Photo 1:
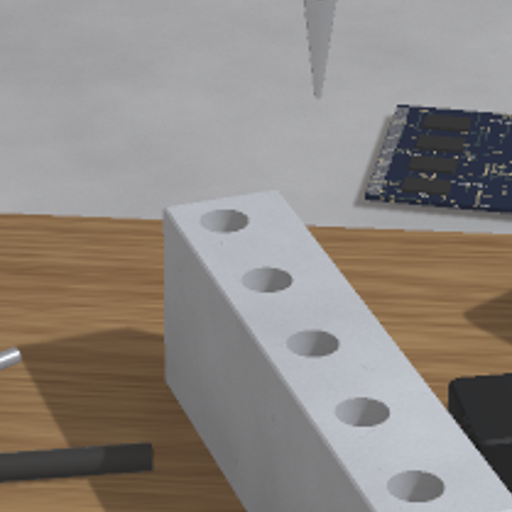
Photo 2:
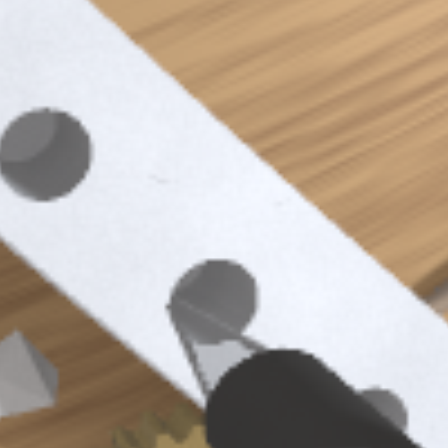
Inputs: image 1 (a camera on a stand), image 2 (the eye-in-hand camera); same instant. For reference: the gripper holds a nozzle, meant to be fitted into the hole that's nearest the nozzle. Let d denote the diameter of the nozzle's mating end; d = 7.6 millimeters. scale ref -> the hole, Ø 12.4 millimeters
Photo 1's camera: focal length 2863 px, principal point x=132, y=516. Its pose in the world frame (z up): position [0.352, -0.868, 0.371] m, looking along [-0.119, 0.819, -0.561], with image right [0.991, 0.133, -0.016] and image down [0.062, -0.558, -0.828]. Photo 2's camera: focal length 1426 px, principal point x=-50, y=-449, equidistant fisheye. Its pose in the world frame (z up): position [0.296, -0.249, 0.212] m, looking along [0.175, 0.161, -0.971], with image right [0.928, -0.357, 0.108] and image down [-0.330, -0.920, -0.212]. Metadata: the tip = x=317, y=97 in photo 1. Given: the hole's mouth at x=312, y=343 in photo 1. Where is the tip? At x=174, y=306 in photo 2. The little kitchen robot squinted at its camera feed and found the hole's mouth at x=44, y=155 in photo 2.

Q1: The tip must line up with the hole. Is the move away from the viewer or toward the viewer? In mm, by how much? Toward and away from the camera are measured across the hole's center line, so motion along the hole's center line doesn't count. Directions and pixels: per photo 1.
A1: 0.7 mm away
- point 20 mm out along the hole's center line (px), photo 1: x=314, y=268
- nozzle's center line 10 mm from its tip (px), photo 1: x=318, y=55
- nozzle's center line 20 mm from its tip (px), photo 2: x=245, y=383
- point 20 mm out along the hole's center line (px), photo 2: x=74, y=189
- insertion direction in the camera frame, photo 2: [-0.11, 0.21, 0.97]
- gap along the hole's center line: 63.4 mm
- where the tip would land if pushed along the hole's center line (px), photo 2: x=46, y=160
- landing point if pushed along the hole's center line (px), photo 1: x=312, y=345
